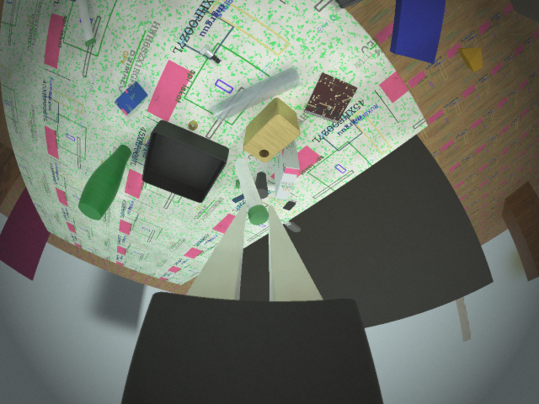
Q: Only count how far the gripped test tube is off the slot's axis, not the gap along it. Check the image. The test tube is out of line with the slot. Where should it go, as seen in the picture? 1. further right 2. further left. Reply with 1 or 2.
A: 1
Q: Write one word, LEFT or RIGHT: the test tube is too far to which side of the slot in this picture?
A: LEFT
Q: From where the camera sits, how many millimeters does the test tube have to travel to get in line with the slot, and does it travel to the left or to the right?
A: 29 mm, to the right
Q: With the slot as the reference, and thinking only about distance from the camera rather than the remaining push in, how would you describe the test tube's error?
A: Closer to the camera than the target
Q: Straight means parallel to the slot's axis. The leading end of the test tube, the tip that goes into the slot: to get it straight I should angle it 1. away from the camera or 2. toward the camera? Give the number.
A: 2
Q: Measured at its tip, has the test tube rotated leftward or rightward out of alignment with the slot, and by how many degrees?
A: Leftward, 16°
